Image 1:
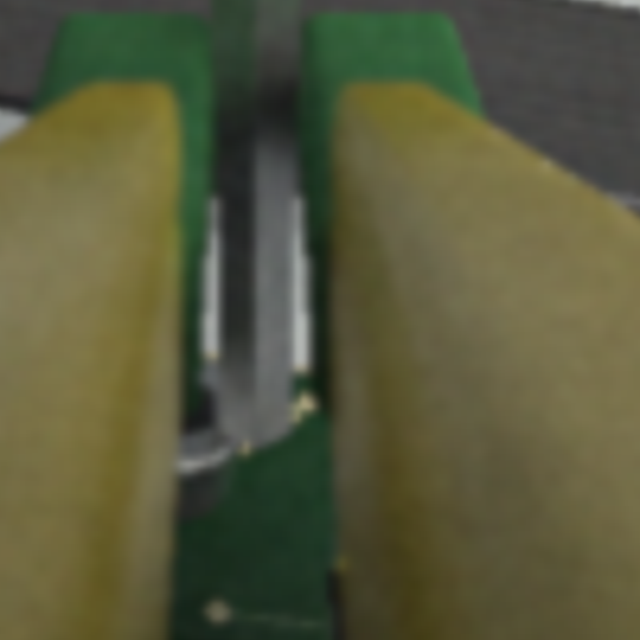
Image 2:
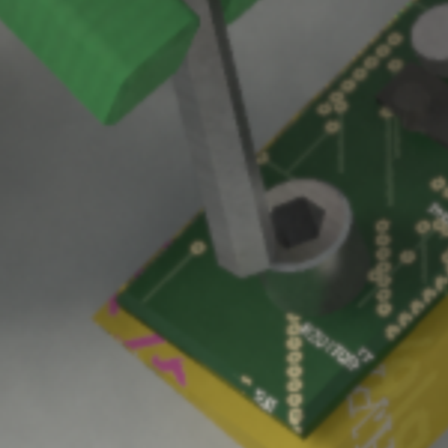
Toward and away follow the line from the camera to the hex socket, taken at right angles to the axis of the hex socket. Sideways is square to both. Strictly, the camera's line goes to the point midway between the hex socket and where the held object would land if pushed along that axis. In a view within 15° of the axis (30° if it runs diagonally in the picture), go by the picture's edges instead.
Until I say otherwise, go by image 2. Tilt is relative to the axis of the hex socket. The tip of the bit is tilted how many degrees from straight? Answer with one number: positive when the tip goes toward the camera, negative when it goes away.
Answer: +4.2°
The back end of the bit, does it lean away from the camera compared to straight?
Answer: Yes
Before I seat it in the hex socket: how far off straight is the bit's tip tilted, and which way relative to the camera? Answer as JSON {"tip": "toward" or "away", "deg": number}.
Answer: {"tip": "toward", "deg": 4.2}
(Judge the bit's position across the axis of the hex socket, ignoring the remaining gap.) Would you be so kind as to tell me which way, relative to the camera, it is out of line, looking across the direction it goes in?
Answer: Toward the camera
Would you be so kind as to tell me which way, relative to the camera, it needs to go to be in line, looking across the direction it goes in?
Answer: Away from the camera
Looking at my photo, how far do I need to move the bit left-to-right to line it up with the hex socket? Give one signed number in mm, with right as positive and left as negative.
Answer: +4.8 mm
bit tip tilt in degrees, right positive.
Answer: -8.3
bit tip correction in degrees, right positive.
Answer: 8.3
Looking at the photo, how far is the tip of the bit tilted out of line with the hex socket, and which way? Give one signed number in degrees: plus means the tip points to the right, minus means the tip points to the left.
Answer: -8.3°
